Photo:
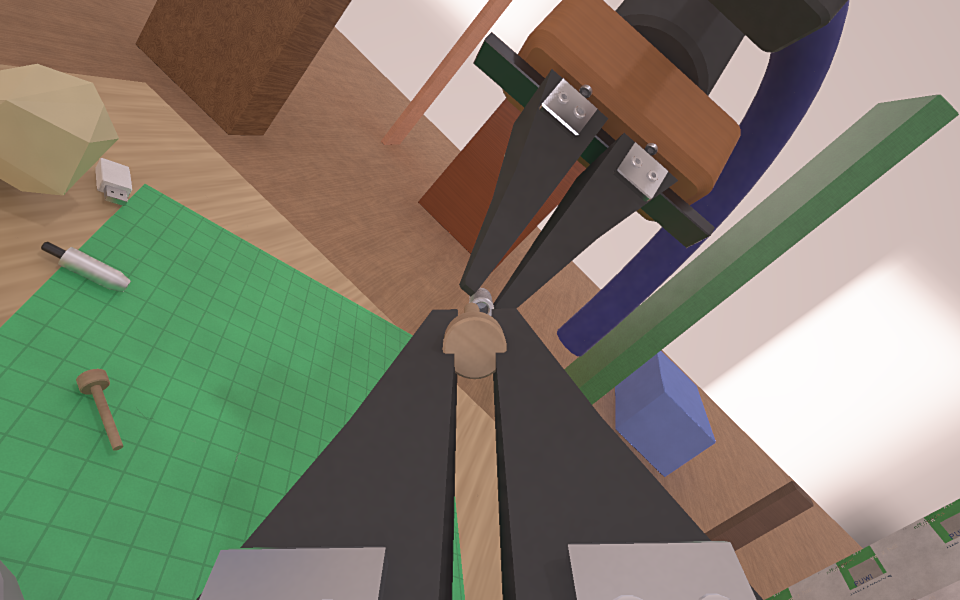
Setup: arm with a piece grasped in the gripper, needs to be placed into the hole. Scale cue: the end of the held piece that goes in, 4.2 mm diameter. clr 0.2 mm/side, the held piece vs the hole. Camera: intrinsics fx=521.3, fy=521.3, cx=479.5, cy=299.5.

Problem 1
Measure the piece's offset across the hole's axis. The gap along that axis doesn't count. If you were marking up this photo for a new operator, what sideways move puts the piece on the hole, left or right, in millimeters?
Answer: Right, 3.0 mm

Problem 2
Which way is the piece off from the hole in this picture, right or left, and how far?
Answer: Left, 3.0 mm

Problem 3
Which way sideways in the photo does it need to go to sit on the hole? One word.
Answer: right

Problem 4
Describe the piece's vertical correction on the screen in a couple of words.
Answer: Move it down
